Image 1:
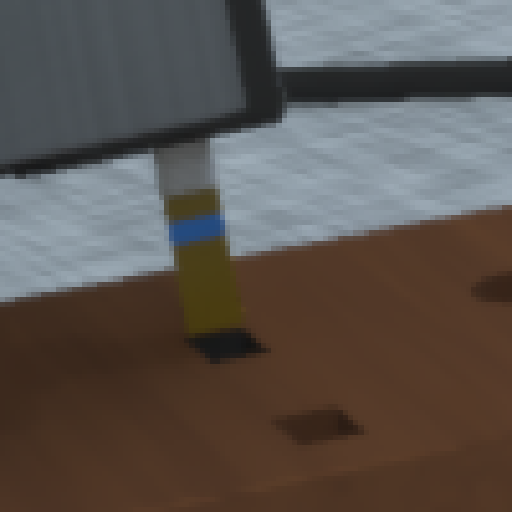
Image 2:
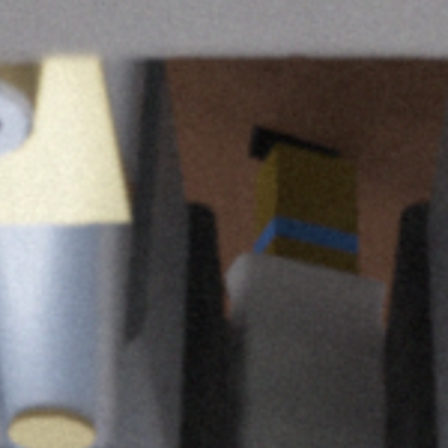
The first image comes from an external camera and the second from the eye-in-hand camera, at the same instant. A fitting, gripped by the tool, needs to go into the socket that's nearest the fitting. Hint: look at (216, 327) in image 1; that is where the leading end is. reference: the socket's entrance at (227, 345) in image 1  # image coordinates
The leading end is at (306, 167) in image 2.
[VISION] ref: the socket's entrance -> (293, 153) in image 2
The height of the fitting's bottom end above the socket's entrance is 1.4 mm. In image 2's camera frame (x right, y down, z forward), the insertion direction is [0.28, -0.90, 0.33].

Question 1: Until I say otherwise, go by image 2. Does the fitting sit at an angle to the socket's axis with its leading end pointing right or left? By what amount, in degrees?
Left, 16 degrees

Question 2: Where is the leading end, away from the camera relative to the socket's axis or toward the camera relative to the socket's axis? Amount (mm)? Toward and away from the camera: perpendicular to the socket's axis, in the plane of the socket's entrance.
Toward, 0.5 mm

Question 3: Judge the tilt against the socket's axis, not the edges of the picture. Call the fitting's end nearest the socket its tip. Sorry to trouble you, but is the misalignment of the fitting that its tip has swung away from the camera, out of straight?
Yes

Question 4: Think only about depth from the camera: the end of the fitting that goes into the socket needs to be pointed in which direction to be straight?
Toward the camera

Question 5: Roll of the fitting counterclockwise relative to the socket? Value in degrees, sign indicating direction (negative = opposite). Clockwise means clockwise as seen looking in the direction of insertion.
-15
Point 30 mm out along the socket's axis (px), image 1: (202, 21)
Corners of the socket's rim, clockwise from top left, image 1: (183, 338), (241, 327), (270, 352), (211, 363)
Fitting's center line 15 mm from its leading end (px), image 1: (184, 162)
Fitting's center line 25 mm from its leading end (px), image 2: (306, 410)
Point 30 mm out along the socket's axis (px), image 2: (191, 435)
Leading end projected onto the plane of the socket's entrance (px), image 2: (310, 155)
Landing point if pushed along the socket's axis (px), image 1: (217, 341)

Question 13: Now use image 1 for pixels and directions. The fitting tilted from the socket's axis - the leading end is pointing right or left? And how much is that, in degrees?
Right, 6 degrees

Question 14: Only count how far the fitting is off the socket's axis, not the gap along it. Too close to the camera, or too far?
Too far.

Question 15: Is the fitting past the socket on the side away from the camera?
Yes
